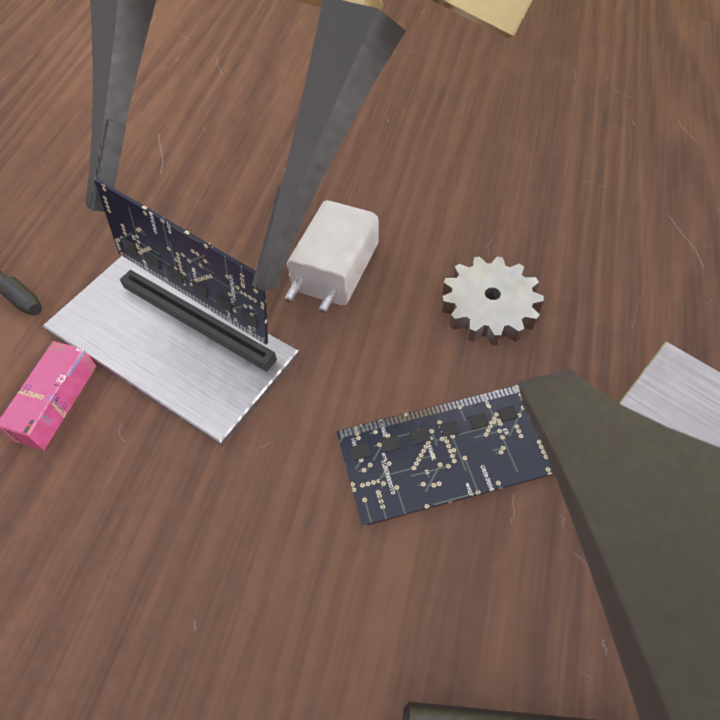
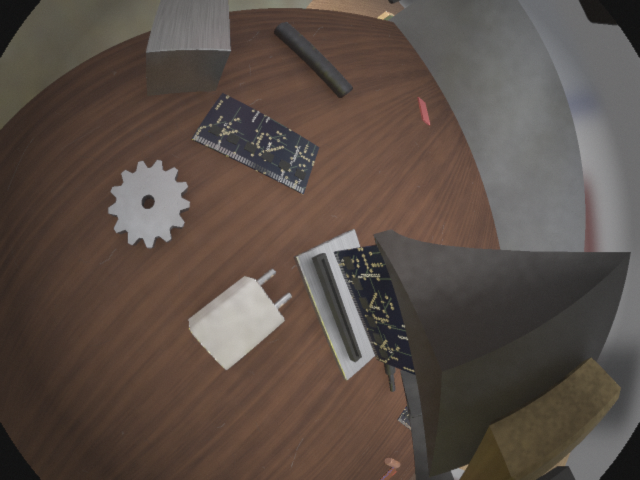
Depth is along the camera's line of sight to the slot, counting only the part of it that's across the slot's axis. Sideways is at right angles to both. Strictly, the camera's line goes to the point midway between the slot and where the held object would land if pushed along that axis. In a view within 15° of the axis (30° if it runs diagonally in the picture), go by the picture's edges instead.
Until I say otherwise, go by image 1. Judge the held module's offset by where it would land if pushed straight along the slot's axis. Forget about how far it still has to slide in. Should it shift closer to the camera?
No
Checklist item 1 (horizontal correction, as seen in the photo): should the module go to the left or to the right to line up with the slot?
Left
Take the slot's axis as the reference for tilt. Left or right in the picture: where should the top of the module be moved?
Left
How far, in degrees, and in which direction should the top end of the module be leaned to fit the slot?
6.6° to the left
